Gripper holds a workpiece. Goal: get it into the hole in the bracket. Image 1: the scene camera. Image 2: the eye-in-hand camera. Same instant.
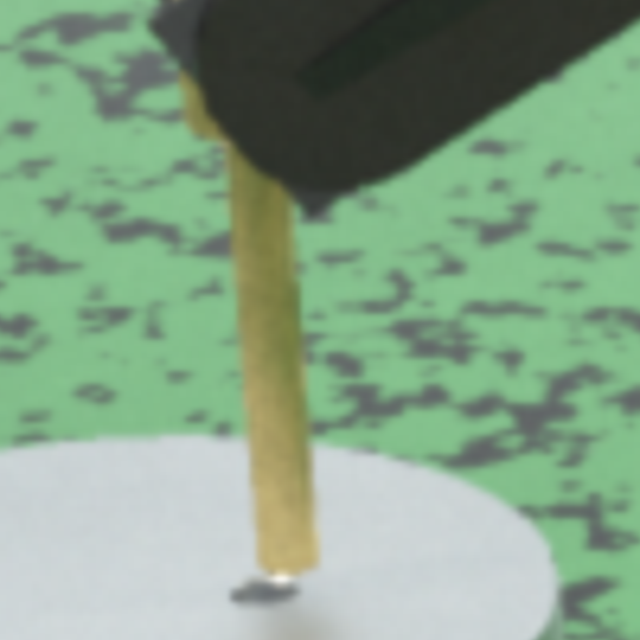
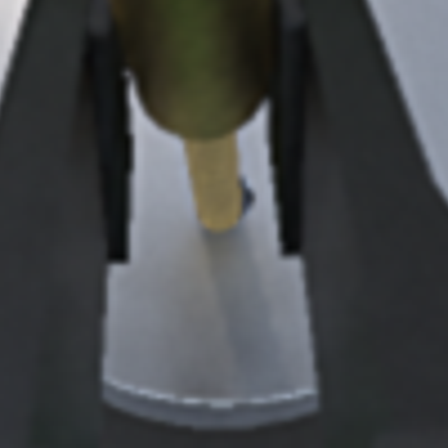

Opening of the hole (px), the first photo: (263, 590)
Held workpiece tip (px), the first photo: (289, 564)
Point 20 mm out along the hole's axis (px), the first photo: (244, 385)
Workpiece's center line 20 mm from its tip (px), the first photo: (273, 361)
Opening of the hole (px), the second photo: (227, 196)
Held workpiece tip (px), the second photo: (218, 209)
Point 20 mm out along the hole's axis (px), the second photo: (228, 143)
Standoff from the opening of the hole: 2.8 mm
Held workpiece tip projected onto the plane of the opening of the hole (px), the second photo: (218, 215)
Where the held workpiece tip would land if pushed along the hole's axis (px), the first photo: (291, 593)

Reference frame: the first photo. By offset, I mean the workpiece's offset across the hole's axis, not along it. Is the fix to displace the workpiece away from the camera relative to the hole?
Yes

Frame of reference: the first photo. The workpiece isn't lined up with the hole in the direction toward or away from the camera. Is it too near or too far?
Too near

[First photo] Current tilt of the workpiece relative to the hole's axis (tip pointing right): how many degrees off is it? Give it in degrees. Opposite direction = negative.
-1

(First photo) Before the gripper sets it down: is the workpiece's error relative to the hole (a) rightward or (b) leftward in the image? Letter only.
a

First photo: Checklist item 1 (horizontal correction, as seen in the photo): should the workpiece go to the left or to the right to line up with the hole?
Left
